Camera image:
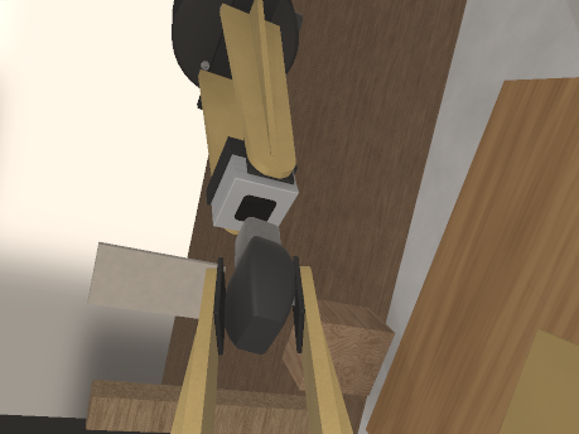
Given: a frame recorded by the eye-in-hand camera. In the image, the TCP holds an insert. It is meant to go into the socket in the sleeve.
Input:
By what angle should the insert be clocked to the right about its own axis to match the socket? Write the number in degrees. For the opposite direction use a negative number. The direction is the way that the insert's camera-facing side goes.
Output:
-2

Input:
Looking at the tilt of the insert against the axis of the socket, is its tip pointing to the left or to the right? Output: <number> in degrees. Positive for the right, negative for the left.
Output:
5

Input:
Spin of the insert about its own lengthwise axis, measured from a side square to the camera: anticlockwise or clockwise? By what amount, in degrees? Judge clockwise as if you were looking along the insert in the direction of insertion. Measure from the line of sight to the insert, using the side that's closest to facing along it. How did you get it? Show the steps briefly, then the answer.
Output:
Across its tip, its midline runs from (241, 228) to (273, 239)
Square to the camera, that would run from (240, 234) to (274, 233)
So it's rolled about 24° clockwise
Final answer: 24 degrees clockwise

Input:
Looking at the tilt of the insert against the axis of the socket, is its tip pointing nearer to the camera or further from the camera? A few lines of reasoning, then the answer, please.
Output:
Tip at (257, 234)
50 mm back along its center line: (259, 327)
If it were straight, that would be at (275, 343)
The difference has a component of 15.4 px nearer to the camera
At about 1.53 px/mm, that's 15.4 / 1.53 = 10.1 mm
Its back end leans asin(10.1 / 50) = 12° that way, so its tip points further from the camera
Final answer: further

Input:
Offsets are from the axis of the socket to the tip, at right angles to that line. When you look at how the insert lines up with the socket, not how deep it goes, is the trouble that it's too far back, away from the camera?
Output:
Yes

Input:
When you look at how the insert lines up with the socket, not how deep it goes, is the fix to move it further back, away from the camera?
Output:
No

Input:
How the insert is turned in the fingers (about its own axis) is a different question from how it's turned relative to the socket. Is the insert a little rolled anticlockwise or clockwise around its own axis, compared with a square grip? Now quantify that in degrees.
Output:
24 degrees clockwise

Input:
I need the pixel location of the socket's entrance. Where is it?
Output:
(255, 210)

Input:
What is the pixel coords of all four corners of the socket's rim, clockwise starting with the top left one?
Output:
(245, 193), (278, 201), (264, 225), (232, 219)

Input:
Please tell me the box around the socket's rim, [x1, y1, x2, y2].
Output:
[232, 193, 278, 225]

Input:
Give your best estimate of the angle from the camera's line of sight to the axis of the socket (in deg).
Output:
45

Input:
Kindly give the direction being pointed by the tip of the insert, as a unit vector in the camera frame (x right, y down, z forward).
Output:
[-0.04, -0.66, 0.75]

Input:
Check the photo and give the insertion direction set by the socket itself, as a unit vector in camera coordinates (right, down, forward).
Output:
[-0.14, -0.79, 0.60]
